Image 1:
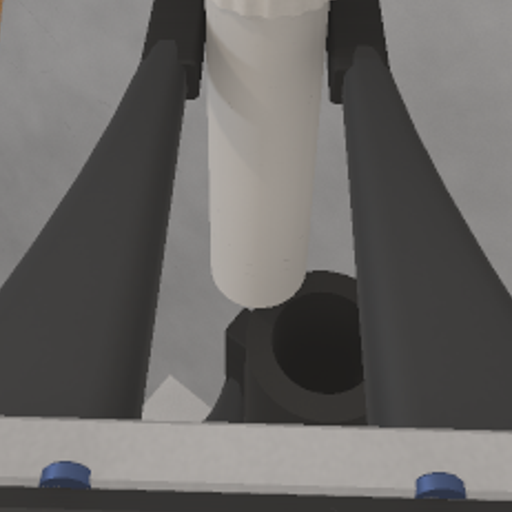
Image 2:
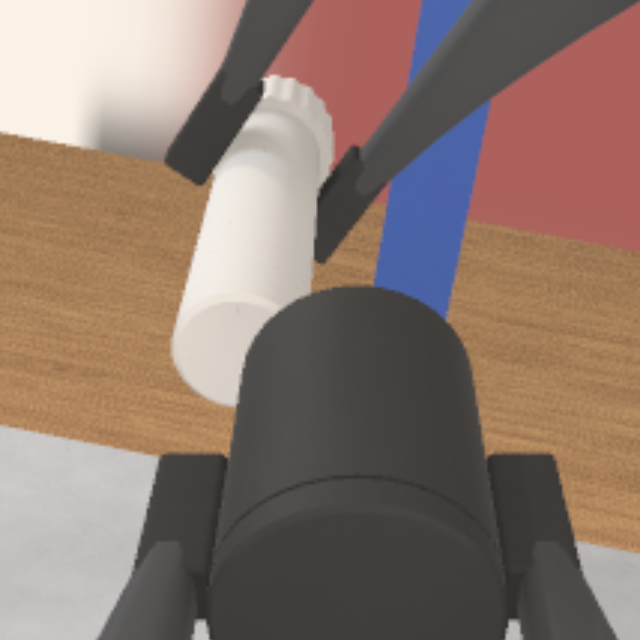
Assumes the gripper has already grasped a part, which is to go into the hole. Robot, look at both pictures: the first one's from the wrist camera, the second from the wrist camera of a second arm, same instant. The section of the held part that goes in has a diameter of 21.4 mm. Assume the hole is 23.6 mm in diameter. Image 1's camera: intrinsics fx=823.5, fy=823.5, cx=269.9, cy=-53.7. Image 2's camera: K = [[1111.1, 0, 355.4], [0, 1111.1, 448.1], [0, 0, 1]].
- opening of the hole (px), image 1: (325, 340)
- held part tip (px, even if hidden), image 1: (258, 266)
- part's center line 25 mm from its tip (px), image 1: (261, 193)
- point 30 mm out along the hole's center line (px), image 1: (334, 256)
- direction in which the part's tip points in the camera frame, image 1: [-0.03, 0.83, 0.56]
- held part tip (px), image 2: (238, 355)
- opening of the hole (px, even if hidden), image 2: (357, 388)
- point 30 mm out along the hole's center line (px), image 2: (356, 294)
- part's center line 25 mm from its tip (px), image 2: (250, 281)
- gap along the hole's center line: 9.9 mm
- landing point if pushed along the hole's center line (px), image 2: (232, 389)
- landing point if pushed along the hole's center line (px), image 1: (257, 292)
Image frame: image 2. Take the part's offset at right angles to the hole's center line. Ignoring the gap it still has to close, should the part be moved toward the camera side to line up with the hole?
Yes
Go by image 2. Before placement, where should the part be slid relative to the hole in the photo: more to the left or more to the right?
It should be slid more to the right.
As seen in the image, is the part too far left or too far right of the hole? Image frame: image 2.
Too far left
